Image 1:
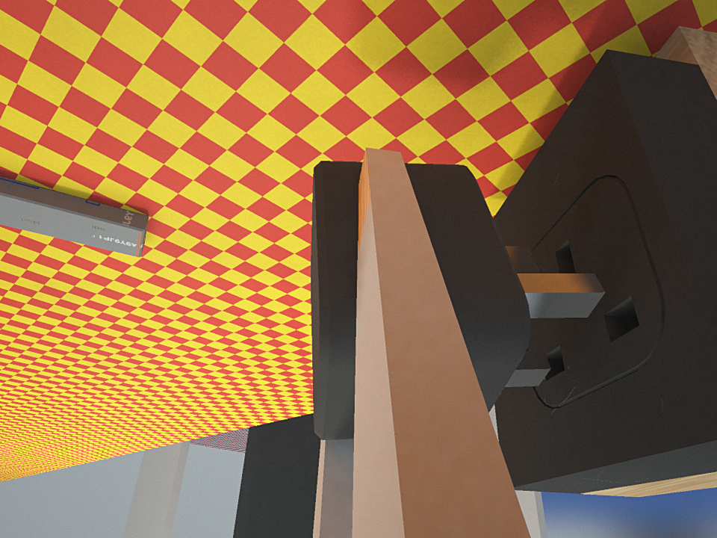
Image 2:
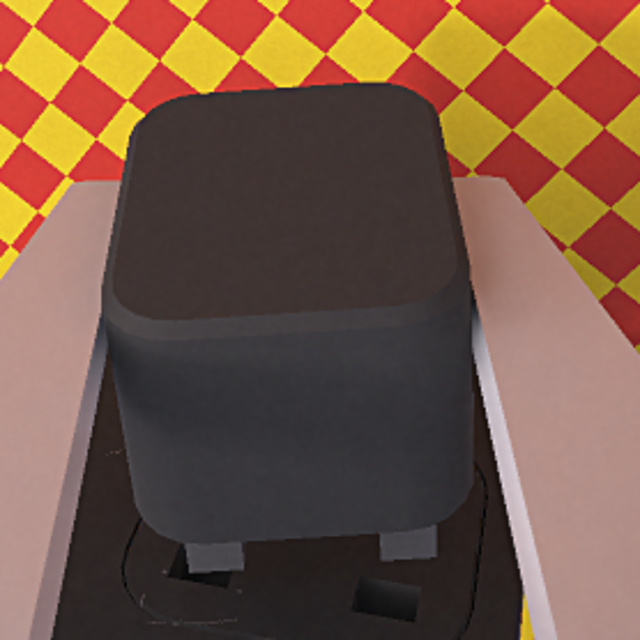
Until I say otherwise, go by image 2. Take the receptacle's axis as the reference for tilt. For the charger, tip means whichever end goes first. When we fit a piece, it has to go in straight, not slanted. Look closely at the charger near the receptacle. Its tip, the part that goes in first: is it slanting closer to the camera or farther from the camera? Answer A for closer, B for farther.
B

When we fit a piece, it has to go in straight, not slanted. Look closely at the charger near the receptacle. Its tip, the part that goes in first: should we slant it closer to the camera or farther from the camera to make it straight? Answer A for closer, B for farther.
A

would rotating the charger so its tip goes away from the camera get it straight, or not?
no

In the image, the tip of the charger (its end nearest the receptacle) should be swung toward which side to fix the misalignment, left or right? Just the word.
left

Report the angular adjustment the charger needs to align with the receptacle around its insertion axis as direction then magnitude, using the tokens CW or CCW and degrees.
CW 14

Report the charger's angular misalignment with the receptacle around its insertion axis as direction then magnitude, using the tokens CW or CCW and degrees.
CCW 14

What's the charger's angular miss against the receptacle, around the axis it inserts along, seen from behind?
14 degrees counterclockwise
